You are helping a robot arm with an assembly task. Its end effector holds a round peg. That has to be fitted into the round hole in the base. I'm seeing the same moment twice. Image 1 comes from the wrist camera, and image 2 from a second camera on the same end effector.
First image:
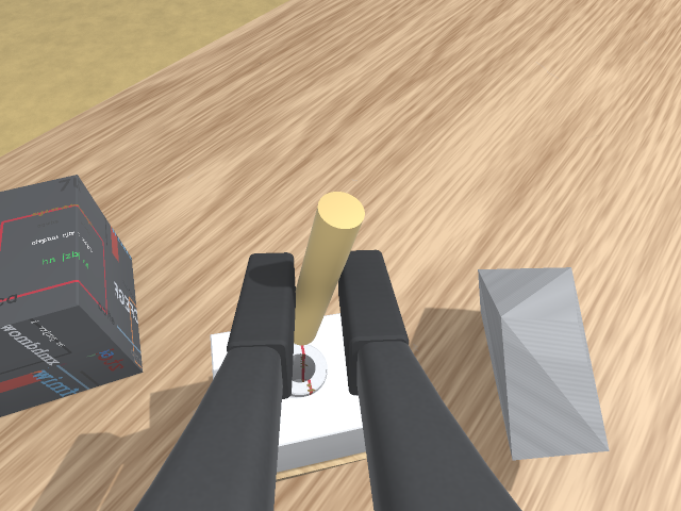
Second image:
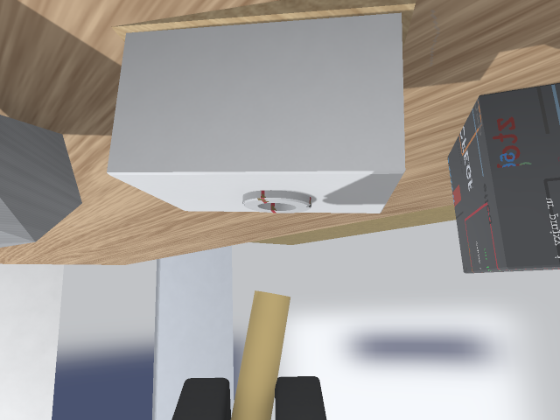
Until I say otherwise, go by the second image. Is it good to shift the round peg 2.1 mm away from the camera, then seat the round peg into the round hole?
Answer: Not yet. That move goes the wrong way. Tilt the round peg's back end 7° right and 3° away from the camera, pivoting on its tip. Move the round peg 2.1 mm toward the camera. Then push it straight in.
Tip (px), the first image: [301, 330]
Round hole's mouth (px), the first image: [300, 367]
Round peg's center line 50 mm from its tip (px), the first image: [337, 221]
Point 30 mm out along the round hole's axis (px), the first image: [301, 321]
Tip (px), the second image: [272, 293]
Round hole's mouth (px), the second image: [276, 207]
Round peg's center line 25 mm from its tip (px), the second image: [253, 405]
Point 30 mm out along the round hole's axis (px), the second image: [271, 333]
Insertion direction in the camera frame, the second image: [0.04, -0.98, 0.19]
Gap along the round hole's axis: 21.1 mm
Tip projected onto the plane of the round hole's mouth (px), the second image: [276, 208]
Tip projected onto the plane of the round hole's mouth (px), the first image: [300, 361]
